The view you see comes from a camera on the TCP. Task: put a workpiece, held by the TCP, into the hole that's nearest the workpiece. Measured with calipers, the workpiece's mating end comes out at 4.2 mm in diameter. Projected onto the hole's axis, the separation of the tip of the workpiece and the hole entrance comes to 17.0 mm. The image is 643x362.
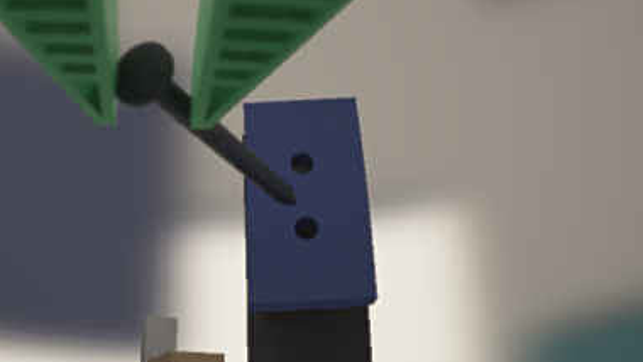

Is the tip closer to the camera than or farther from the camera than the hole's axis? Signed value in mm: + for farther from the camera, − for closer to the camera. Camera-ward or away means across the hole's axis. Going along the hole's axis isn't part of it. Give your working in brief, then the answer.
Tip at (294, 204), hole at (306, 228)
Gap along the axis ≈ 17.0 mm
Pushed straight in, it lands at (292, 229)
Its miss has a component of 3.4 px closer to the camera
Scale that way ≈ 4.04 px/mm
Offset = 3.4 / 4.04 = 0.8 mm
=> -0.8

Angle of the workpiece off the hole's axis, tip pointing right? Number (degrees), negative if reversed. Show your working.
Tip at (294, 204)
50 mm back along its center line: (177, 103)
If it were straight, that would be at (305, 74)
The difference has a component of 125.2 px left
At about 7.06 px/mm, that's 125.2 / 7.06 = 17.7 mm
Its rear end leans asin(17.7 / 50) = 21° that way, so its tip points right
=> +21

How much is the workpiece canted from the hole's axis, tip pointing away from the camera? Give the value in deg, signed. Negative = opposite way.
+6
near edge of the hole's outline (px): (305, 239)
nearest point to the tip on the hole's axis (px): (310, 202)
